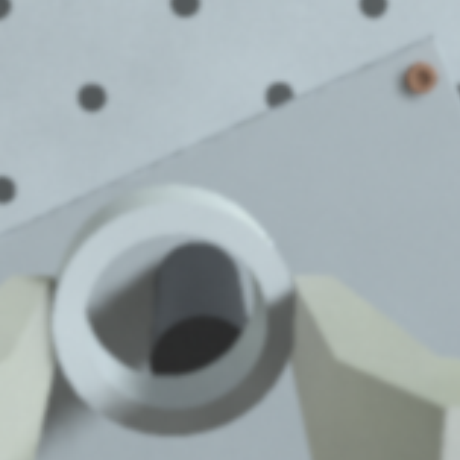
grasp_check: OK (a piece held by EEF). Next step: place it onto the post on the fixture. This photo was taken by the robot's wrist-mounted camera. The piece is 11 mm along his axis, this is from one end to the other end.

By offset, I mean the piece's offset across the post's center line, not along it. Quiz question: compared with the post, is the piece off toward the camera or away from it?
Toward it
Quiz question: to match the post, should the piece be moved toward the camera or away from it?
Away from it
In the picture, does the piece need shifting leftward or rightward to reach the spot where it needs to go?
It needs shifting rightward.
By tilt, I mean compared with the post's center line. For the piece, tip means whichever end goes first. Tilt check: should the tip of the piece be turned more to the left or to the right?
right
